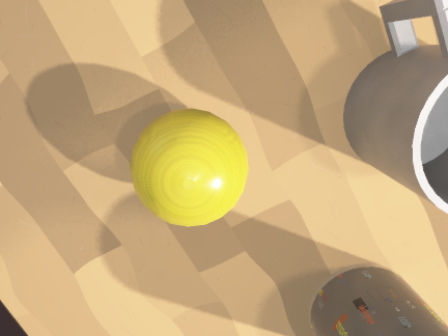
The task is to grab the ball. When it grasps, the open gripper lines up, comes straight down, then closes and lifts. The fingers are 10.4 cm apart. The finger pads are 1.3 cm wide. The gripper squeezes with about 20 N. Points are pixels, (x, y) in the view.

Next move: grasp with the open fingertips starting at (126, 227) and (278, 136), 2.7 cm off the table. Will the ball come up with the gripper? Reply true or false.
true
